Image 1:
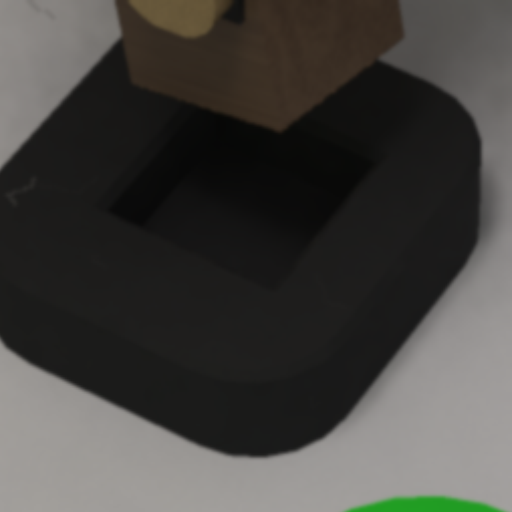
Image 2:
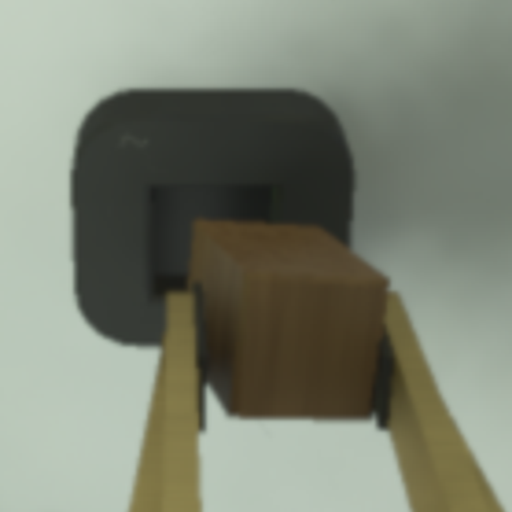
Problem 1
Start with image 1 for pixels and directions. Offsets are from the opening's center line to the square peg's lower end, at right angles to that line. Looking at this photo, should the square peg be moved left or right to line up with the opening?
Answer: It should be moved left.
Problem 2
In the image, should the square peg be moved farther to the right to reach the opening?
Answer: No
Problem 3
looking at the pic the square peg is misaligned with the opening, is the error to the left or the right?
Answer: to the right
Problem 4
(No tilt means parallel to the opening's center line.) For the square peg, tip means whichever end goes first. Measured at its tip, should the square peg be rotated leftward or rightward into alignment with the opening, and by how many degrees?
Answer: Leftward, 7°
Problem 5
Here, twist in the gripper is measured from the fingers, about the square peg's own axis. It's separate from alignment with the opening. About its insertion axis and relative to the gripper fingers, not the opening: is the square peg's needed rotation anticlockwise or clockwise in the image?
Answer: anticlockwise
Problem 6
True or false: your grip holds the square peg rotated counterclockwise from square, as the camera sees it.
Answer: False
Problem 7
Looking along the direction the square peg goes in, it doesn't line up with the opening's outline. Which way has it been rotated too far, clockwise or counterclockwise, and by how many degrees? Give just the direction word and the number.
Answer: clockwise 6
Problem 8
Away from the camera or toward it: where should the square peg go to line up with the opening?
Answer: Toward it
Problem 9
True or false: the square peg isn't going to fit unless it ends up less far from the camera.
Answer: True
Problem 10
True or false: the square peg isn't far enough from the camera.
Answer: False
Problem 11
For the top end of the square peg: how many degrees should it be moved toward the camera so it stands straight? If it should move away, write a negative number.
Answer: +16°
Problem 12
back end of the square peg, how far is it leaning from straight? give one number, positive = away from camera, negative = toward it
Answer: +16°
